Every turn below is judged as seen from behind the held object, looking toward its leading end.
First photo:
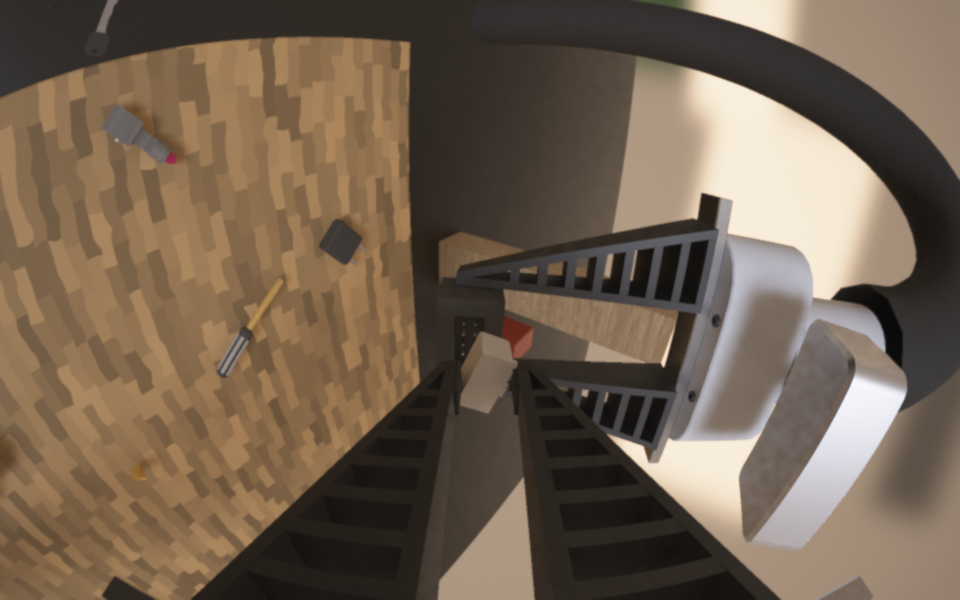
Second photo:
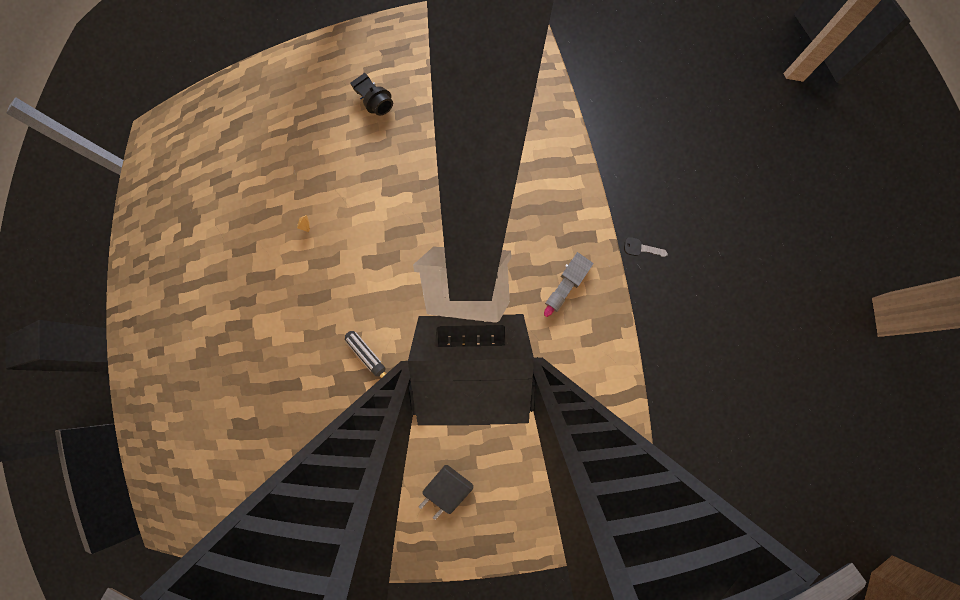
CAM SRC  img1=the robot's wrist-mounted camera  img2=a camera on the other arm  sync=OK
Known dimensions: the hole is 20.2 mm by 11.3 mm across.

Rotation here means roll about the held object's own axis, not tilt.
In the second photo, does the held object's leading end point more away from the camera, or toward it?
Away

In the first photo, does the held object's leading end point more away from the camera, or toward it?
Away

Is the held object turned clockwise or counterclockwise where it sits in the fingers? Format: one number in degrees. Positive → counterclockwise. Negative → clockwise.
-25

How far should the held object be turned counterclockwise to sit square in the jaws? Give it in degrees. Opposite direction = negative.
25
